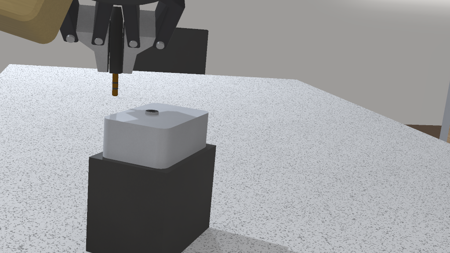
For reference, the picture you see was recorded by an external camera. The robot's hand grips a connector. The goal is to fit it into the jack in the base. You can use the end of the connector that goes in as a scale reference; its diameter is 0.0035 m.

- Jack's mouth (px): (152,111)
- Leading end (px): (114,95)
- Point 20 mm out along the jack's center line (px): (154,77)
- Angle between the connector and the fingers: 39°
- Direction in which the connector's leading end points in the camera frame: [-0.06, 0.98, 0.20]
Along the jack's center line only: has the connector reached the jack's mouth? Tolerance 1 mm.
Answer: No
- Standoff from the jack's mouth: 5 mm
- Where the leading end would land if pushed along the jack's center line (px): (114,103)
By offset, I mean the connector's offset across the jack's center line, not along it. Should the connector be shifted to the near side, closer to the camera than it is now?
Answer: Yes
